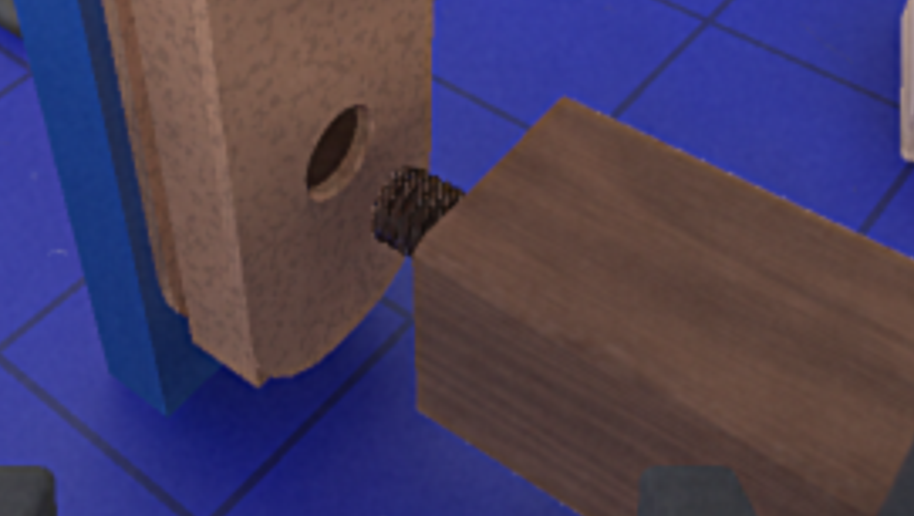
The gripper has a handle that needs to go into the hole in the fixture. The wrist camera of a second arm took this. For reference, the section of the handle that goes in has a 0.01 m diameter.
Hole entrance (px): [340, 152]
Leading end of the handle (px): [394, 201]
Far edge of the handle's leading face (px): [410, 209]
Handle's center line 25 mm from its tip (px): [580, 303]
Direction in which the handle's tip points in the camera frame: [-0.77, -0.38, 0.51]
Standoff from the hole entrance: 8.0 mm
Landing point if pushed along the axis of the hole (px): [341, 170]
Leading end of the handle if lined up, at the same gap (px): [394, 183]

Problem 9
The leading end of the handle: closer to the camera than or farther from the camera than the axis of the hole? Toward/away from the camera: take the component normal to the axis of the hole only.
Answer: Farther

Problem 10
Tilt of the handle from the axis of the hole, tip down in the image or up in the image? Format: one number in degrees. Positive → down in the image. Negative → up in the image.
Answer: 1
